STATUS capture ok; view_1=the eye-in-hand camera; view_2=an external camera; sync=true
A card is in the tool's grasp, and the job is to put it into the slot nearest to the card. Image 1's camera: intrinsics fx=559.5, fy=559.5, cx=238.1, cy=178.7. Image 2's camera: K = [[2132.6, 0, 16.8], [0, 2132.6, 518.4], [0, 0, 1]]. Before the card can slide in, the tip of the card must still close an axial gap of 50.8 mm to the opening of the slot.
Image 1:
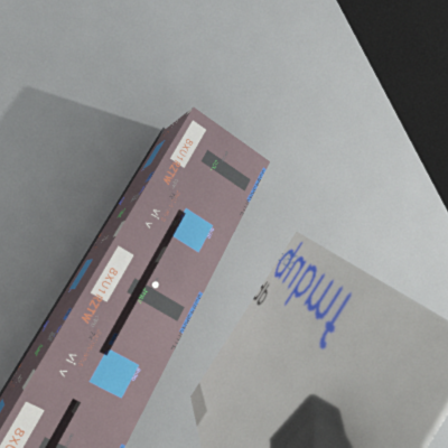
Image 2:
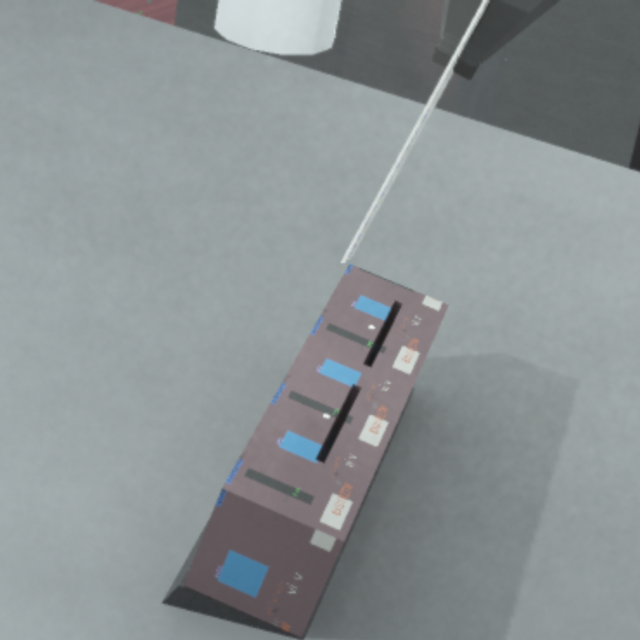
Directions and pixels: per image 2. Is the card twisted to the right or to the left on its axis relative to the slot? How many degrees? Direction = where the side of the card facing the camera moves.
0°
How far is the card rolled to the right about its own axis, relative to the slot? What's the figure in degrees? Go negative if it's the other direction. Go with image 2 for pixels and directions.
0
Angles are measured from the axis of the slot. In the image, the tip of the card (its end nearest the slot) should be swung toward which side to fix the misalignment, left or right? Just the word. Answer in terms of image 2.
right
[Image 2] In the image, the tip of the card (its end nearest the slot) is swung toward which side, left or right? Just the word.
left
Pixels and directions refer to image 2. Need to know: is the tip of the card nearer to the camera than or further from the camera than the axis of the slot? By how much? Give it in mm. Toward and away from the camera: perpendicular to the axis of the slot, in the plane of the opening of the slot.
further, 3.0 mm
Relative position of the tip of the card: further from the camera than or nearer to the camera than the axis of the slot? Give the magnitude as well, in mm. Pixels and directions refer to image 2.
further, 3.0 mm
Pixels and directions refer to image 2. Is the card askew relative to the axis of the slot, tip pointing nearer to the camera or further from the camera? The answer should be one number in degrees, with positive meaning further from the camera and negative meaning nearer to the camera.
-20
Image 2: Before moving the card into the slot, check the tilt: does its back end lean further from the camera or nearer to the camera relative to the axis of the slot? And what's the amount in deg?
further, 20°
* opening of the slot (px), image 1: (144, 278)
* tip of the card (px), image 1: (244, 313)
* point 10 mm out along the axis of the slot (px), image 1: (153, 278)
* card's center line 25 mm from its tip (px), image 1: (265, 347)
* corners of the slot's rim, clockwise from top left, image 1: (179, 208), (185, 213), (106, 355), (98, 351)
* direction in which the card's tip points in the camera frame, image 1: [-0.18, -0.08, 0.98]
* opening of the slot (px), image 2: (339, 422)
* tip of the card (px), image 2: (347, 259)
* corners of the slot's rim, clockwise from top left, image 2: (353, 383), (361, 387), (324, 463), (315, 459)
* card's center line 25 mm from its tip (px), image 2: (387, 184)
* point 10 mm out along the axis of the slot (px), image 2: (350, 396)
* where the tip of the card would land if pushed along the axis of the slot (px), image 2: (290, 397)
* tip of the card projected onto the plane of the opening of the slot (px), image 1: (181, 308)
